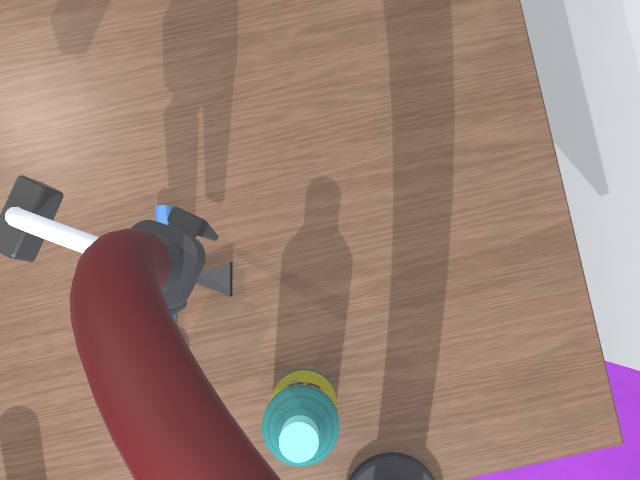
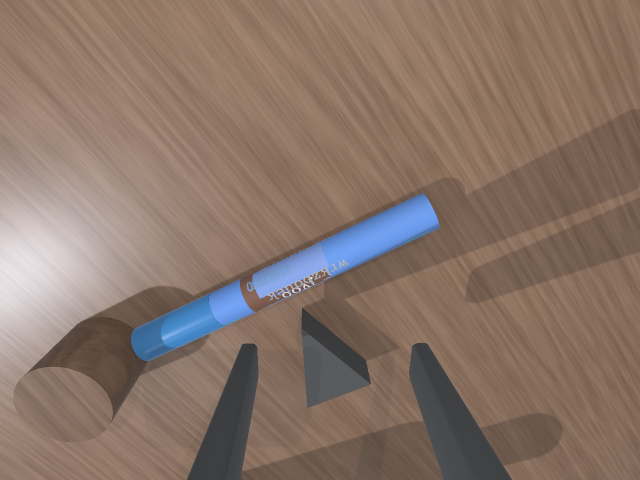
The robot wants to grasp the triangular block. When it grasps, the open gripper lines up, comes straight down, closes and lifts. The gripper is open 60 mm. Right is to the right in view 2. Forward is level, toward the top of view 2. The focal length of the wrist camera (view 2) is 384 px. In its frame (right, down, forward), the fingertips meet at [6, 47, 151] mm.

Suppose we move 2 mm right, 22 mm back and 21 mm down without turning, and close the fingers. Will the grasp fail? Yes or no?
No
